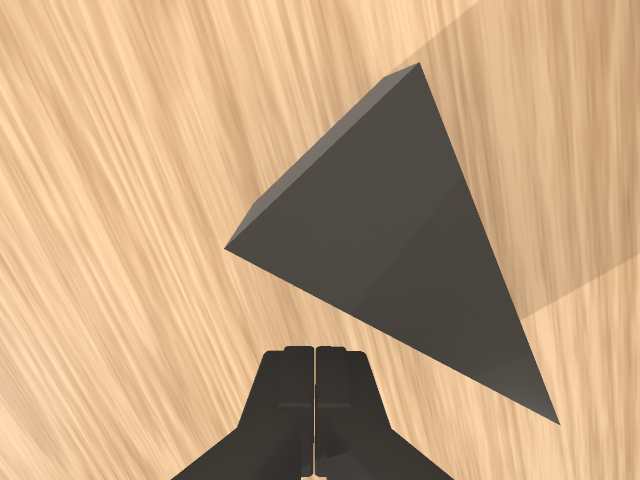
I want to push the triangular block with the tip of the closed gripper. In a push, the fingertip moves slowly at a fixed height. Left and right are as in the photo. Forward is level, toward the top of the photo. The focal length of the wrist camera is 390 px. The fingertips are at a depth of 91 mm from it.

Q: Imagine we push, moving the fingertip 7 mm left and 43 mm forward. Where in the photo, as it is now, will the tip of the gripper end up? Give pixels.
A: [278, 195]

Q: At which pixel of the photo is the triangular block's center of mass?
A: [393, 235]

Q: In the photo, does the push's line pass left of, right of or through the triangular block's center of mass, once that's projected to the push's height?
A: Left of it

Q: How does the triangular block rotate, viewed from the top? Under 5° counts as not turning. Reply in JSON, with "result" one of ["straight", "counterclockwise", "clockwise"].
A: {"result": "clockwise"}
